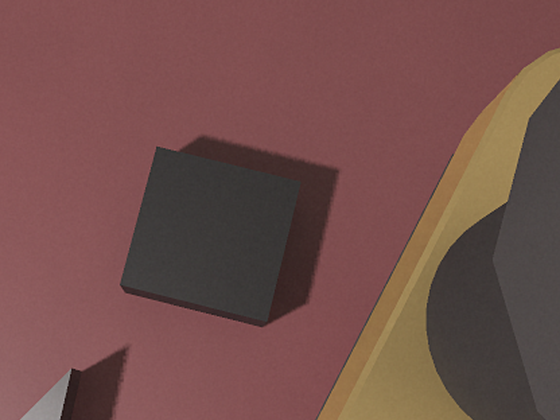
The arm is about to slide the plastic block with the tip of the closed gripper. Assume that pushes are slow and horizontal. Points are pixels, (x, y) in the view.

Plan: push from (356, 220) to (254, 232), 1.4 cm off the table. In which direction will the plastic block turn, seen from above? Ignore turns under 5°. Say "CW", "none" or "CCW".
none
